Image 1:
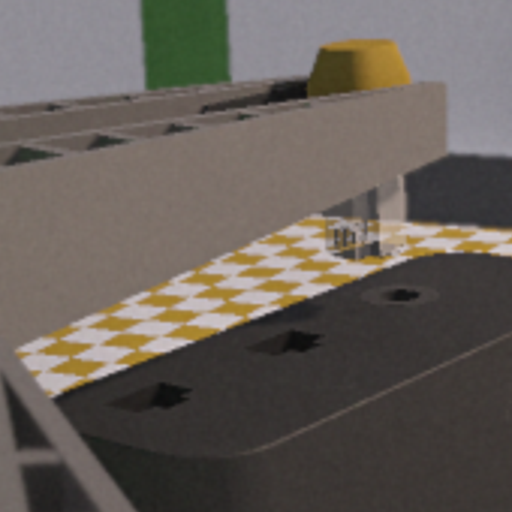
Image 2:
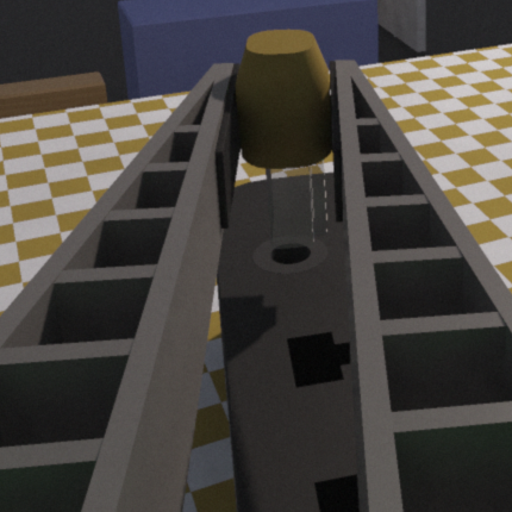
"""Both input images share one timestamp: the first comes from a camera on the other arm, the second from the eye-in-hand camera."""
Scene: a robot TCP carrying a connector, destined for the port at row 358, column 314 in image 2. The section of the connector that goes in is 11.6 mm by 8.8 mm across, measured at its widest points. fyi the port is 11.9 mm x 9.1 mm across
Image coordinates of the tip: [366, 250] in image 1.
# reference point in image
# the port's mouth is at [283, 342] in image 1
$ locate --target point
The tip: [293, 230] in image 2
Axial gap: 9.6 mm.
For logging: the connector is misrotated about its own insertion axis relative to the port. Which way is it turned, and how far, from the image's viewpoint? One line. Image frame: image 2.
clockwise 8 degrees

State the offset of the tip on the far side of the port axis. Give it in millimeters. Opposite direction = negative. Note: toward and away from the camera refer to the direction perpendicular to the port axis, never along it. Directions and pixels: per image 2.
21.8

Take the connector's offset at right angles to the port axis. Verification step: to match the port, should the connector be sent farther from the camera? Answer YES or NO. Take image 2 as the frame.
NO

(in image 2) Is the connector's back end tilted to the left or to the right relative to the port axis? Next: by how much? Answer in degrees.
Left, 1°

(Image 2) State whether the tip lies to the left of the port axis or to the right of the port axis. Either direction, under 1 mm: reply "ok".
Left

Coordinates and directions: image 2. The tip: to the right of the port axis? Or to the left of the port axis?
Left

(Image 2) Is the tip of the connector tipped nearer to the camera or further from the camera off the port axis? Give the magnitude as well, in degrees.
0°
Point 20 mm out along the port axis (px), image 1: [278, 215]
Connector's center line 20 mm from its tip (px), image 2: [285, 119]
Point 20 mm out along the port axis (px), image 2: [309, 240]
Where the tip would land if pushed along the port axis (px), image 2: [295, 279]
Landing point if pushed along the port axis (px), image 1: [368, 308]

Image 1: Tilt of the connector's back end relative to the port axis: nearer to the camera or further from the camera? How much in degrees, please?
0°
